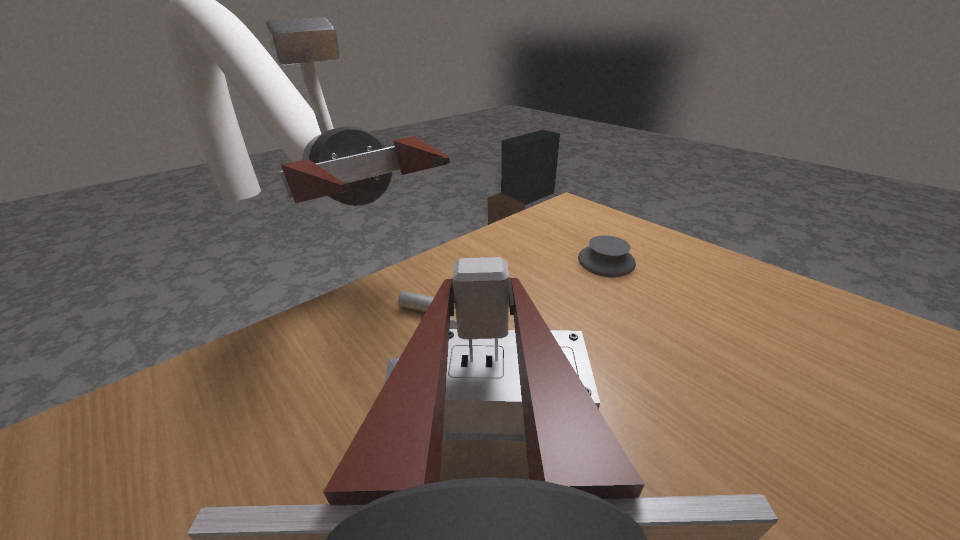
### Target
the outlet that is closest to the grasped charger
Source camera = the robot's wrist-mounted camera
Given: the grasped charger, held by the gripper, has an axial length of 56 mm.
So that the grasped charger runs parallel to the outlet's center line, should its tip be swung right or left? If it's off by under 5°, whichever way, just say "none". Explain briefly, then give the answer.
Tip at (484, 358)
50 mm back along its center line: (480, 276)
If it were straight, that would be at (482, 278)
The difference has a component of 1.4 px left
At about 2.26 px/mm, that's 1.4 / 2.26 = 0.6 mm
Its rear end leans asin(0.6 / 50) = 1° that way, so its tip points right
Answer: none

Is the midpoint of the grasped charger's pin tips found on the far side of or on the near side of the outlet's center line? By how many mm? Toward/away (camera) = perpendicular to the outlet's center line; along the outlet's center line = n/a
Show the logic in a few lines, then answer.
Tip at (484, 358), outlet at (476, 360)
Gap along the axis ≈ 2.2 mm
Pushed straight in, it lands at (484, 360)
Its miss has a component of 0.2 px to the near side
Scale that way ≈ 1.47 px/mm
Offset = 0.2 / 1.47 = 0.1 mm
Answer: Near side, 0.1 mm

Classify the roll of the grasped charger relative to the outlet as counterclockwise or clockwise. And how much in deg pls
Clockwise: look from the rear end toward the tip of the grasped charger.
Counterclockwise, 3°

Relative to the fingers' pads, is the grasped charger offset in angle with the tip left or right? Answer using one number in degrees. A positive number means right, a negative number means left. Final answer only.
+1
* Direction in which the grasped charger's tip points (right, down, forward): [0.03, 0.85, 0.52]
